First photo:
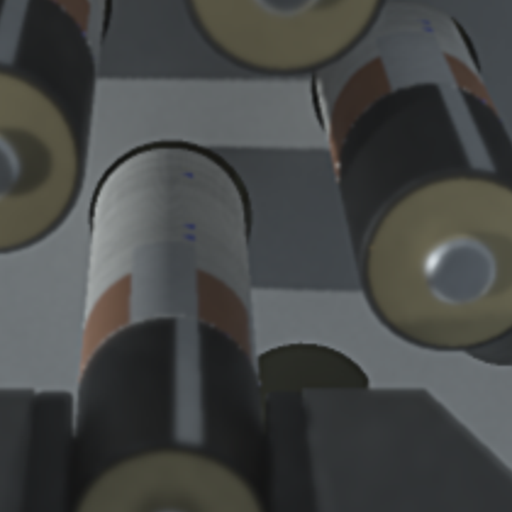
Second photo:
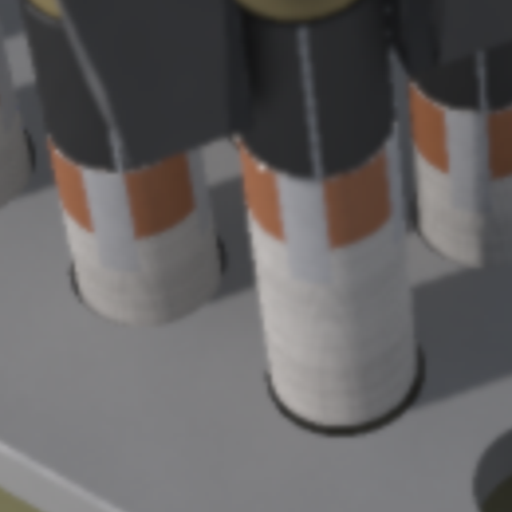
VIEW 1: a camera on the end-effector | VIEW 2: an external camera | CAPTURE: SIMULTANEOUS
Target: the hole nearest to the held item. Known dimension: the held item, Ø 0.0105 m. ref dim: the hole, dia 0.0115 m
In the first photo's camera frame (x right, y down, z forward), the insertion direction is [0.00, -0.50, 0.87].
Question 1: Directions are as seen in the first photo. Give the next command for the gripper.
It's lined up and straight, so guide it straight in.

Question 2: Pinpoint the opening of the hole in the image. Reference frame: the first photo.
(170, 219)

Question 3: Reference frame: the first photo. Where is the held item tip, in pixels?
(169, 218)

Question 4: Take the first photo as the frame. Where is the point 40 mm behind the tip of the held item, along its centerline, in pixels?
(169, 496)

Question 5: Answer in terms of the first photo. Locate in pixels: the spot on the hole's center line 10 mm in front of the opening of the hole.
(170, 272)

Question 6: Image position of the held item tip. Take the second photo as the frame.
(343, 369)

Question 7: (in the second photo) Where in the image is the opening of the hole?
(346, 372)

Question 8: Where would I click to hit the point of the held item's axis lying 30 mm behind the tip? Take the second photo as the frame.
(314, 104)

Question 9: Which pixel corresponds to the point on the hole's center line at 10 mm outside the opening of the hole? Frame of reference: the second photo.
(336, 288)

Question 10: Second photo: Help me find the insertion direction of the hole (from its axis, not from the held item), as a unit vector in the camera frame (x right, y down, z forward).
[-0.02, 0.64, 0.77]

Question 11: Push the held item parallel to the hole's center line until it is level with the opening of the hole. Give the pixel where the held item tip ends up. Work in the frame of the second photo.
(344, 371)

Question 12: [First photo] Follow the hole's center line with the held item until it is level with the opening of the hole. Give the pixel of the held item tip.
(169, 217)
